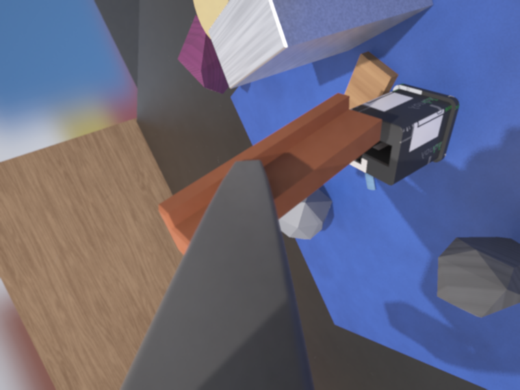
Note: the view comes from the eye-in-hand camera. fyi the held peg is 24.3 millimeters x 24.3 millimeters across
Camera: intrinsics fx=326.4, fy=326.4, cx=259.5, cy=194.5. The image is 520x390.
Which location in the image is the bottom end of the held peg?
(359, 121)
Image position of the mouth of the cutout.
(370, 147)
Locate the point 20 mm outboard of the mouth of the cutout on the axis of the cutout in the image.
(342, 161)
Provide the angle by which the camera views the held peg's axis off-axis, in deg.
44°
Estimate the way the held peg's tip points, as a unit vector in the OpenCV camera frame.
[0.74, -0.53, 0.42]
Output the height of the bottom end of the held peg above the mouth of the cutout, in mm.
11 mm
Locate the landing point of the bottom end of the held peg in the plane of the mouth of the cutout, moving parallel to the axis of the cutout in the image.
(375, 114)
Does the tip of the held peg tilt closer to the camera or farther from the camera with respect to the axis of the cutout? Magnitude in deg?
farther, 2°
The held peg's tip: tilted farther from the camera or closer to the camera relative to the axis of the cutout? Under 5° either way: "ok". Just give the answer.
ok
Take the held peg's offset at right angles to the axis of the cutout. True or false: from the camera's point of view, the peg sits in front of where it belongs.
True
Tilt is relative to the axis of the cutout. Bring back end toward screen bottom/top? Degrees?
Toward screen top, 8°
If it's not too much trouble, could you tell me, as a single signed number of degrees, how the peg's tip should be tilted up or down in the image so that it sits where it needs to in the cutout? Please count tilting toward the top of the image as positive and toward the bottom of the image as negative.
-8°
